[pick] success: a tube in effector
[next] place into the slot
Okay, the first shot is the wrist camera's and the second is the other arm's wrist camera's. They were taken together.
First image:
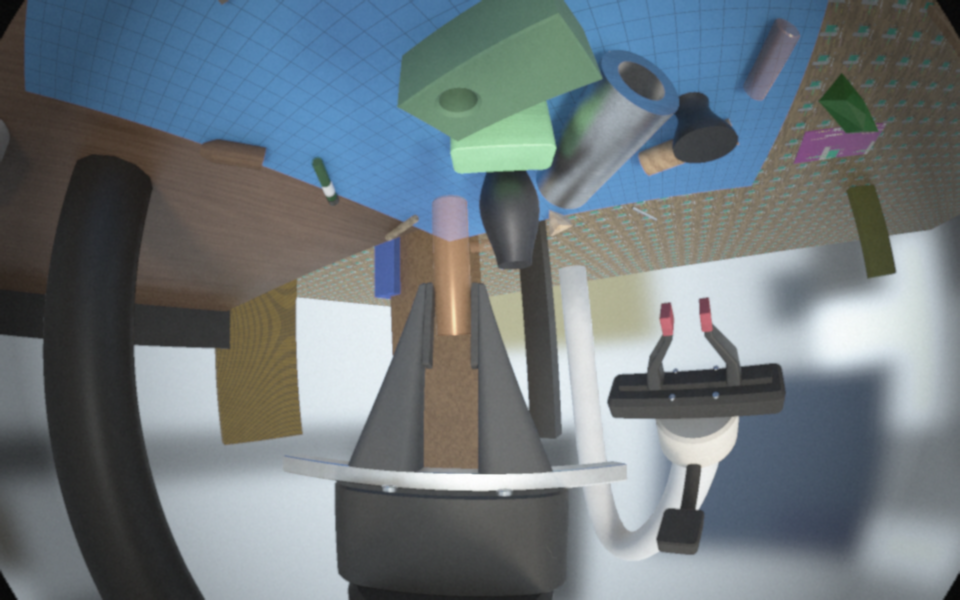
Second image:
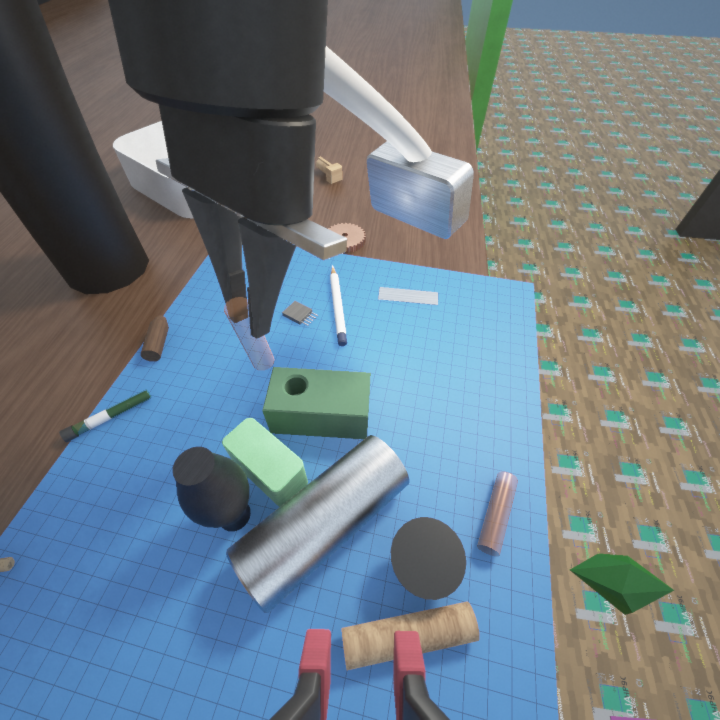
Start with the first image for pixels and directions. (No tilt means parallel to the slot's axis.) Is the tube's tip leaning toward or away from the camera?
It's leaning toward the camera.
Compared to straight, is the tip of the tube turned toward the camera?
Yes
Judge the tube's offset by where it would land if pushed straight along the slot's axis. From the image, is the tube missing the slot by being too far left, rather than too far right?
Yes
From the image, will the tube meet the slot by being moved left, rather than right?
No
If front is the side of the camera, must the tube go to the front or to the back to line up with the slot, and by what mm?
To the front, 15.2 mm.
